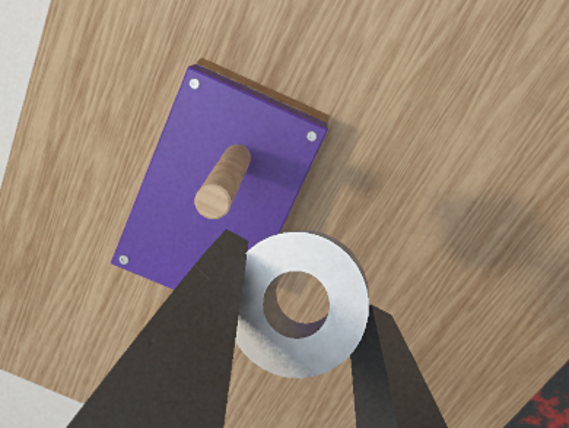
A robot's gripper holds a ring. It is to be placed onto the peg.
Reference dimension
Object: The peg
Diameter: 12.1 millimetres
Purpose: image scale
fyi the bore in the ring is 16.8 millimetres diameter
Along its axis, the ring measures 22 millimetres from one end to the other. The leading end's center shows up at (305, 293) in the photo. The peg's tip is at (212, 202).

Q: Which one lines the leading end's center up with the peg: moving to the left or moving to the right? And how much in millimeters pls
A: Left, 34.3 mm

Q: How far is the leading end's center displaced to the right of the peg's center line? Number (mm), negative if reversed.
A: +34.3

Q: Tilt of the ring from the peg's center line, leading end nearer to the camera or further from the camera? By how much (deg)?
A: Further, 16°

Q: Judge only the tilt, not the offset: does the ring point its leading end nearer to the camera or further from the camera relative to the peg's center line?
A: Further

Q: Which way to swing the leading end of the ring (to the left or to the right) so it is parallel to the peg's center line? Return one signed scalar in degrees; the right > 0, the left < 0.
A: -10

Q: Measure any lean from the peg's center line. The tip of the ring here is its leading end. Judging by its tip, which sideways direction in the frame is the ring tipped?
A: Right

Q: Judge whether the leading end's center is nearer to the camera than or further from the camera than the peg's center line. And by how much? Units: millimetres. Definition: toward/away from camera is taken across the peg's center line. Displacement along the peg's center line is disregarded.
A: Further, 9.6 mm

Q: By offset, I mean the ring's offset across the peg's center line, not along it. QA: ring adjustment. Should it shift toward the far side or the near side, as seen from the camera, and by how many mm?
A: Near side, 9.6 mm

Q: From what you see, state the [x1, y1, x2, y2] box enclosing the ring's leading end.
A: [244, 230, 368, 357]

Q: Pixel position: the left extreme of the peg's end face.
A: (197, 198)

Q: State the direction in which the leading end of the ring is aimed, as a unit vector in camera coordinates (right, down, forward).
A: [0.12, 0.07, 0.99]

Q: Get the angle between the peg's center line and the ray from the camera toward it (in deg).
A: 19°

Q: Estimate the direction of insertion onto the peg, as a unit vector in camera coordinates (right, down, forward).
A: [0.01, -0.25, 0.97]

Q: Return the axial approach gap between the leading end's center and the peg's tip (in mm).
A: 31.2 mm

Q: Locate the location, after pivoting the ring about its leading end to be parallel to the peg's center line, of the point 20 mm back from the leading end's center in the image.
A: (304, 328)

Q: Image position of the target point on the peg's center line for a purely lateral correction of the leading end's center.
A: (194, 234)

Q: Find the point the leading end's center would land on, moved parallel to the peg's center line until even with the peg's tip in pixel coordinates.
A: (305, 253)

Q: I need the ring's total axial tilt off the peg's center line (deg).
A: 19°
